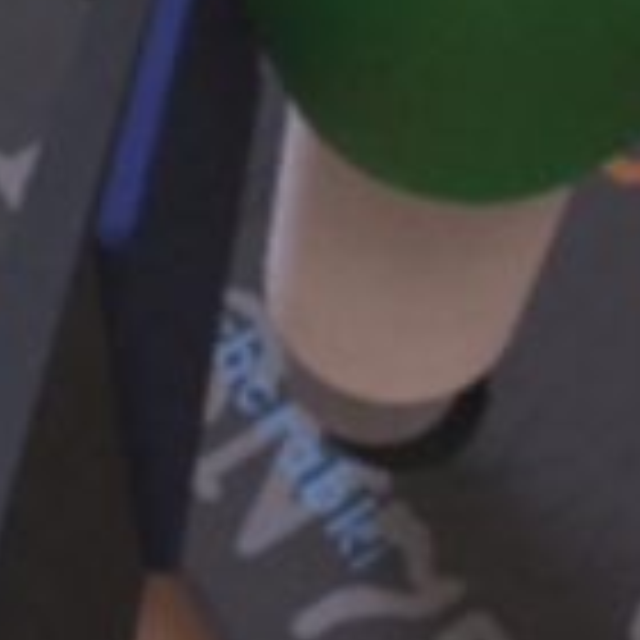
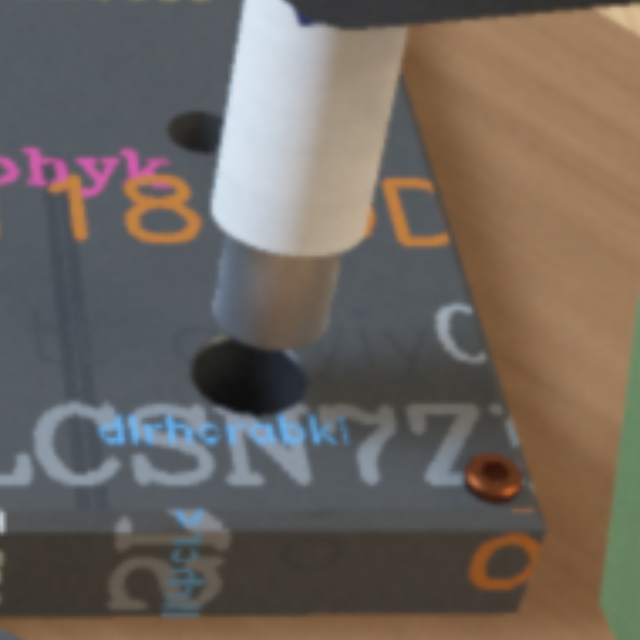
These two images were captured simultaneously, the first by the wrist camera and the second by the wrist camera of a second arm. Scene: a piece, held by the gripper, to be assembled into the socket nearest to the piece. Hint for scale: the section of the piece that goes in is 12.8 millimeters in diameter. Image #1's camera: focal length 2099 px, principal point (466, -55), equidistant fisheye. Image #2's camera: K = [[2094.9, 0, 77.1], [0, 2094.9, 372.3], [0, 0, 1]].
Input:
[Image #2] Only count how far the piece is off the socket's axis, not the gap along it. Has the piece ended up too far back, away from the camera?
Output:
No
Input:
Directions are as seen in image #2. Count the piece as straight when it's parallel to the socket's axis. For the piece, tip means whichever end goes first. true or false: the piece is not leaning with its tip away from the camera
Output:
true
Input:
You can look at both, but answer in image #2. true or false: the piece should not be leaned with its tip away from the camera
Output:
false
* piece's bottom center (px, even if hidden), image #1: (372, 362)
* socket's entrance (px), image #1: (401, 386)
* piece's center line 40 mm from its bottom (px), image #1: (450, 80)
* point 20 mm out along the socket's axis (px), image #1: (387, 293)
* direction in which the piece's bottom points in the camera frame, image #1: [-0.15, 0.56, 0.82]
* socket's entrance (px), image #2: (248, 374)
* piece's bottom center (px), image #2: (269, 320)
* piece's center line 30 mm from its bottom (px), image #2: (314, 78)
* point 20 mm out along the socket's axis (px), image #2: (274, 243)
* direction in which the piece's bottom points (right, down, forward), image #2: [-0.11, 0.83, 0.55]
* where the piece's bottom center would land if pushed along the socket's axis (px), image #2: (255, 388)
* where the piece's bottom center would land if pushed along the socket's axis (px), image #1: (380, 407)
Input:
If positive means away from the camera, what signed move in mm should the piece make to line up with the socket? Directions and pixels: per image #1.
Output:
+1.4 mm
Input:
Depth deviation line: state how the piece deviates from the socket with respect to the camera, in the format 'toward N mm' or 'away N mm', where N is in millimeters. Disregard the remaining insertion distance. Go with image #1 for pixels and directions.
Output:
toward 1.4 mm
